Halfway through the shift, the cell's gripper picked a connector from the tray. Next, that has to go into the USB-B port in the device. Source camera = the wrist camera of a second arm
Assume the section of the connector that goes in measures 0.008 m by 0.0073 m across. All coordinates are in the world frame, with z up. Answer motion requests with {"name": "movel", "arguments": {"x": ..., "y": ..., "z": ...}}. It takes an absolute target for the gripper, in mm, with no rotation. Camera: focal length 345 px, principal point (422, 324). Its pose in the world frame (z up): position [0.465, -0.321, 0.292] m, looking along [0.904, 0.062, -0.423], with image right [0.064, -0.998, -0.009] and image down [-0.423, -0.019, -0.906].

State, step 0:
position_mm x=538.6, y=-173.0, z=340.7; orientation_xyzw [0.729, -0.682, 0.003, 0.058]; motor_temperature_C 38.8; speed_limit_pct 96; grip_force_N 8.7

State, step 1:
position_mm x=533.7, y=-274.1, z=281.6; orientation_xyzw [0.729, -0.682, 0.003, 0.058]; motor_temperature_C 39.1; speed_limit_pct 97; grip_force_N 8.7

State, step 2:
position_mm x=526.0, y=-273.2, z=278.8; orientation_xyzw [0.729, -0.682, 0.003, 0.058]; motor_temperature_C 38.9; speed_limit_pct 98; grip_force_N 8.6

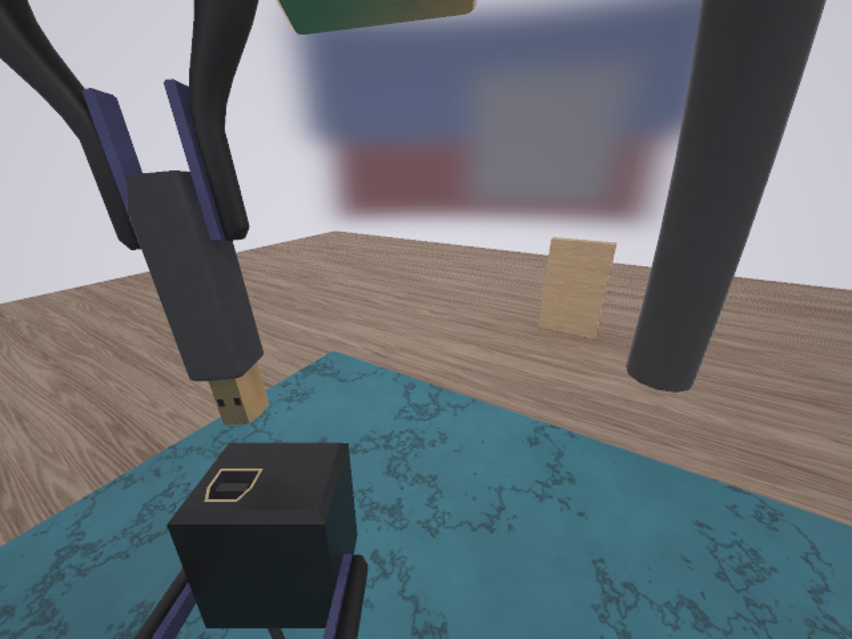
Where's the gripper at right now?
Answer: x=526.0, y=-273.2, z=278.8
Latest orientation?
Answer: [0.729, -0.682, 0.003, 0.058]
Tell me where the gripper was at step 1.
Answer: x=533.7, y=-274.1, z=281.6
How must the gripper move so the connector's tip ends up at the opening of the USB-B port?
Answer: {"name": "movel", "arguments": {"x": 517.4, "y": -272.2, "z": 267.0}}
